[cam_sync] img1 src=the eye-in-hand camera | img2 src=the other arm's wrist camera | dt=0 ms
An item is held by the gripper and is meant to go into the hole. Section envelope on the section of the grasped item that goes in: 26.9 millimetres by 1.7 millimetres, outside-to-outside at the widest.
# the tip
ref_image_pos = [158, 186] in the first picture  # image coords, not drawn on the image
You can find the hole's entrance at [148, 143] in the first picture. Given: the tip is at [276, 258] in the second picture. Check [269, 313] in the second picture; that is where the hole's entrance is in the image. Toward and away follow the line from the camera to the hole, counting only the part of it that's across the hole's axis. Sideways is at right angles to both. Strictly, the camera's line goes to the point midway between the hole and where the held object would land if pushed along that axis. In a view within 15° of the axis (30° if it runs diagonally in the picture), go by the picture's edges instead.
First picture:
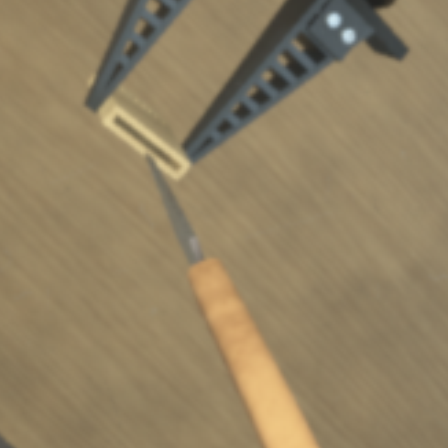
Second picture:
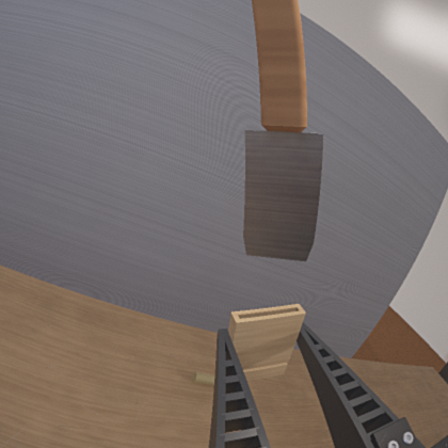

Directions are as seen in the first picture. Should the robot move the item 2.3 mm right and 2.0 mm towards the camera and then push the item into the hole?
Not yet. Swing the item's back end 2.2° left and 3.4° towards the camera, pivoting on its tip. Roll it 28.5° counterclockwise, as seen from its back end. Then make that move, and push it straight in.
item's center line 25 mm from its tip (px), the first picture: [182, 232]
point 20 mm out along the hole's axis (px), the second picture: [279, 270]
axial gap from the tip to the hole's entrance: 23.9 mm
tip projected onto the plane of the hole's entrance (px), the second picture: [265, 309]
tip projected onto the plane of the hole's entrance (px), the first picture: [143, 152]
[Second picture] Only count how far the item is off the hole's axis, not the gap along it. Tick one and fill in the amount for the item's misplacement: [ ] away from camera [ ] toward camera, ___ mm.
Away from camera, 2.1 mm
